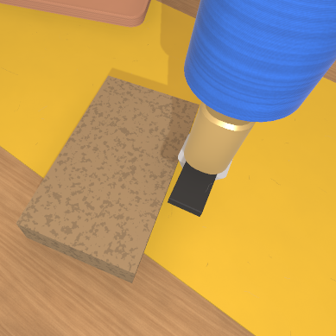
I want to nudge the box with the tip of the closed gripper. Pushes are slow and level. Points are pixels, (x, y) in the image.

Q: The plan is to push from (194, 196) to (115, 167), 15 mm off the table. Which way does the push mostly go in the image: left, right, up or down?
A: left

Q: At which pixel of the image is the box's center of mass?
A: (118, 166)

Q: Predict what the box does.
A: It slides along with almost no turn.
